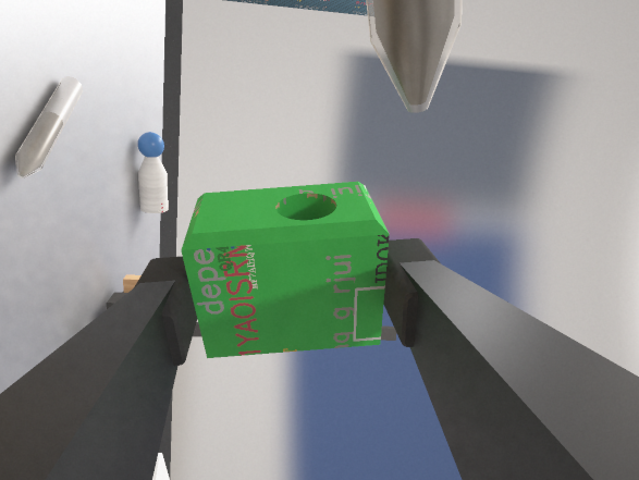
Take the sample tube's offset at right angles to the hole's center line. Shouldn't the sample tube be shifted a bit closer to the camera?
No
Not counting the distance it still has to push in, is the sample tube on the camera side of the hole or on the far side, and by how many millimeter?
On the camera side, 20.9 mm.
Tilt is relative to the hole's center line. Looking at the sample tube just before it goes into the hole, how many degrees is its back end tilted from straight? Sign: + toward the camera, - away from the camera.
+7°
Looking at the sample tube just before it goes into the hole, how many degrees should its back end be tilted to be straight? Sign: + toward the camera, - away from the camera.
-7°
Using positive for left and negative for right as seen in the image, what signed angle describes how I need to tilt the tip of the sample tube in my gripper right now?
9°
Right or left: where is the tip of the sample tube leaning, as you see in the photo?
right
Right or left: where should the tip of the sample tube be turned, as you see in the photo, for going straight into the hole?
left
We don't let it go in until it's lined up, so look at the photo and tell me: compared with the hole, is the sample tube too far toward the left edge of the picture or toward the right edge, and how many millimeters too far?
Toward the right edge, 15.5 mm
